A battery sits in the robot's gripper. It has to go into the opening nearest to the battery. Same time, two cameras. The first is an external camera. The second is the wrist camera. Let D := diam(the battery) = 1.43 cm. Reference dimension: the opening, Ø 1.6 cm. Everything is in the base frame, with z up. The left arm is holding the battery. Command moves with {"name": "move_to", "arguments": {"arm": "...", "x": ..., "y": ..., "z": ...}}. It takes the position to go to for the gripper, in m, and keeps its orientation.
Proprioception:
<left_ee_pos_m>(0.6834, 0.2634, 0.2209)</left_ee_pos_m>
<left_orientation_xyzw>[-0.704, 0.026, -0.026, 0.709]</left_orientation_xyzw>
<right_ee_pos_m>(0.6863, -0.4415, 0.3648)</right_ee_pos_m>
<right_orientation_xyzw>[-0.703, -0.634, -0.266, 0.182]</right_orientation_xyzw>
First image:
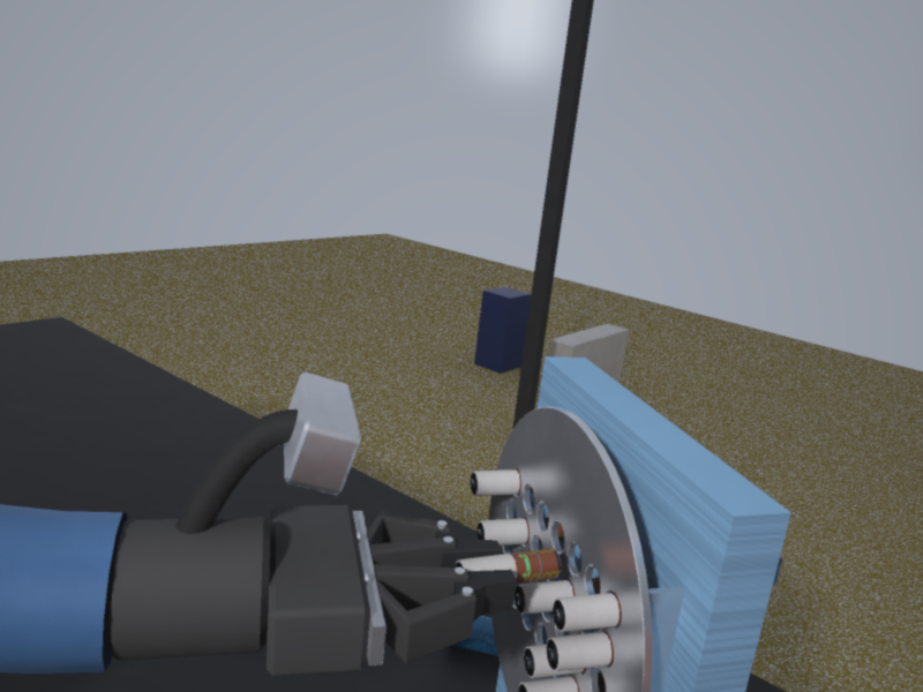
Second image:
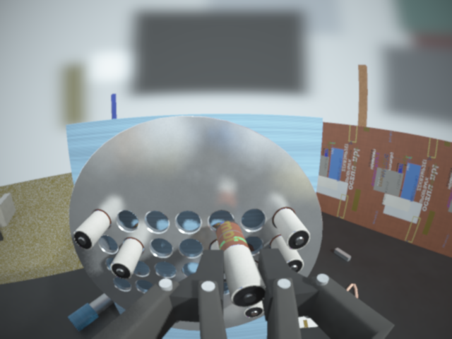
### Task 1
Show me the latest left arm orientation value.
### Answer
[-0.704, 0.026, -0.026, 0.709]
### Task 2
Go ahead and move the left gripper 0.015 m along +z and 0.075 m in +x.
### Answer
{"name": "move_to", "arguments": {"arm": "left", "x": 0.7584, "y": 0.2634, "z": 0.2359}}
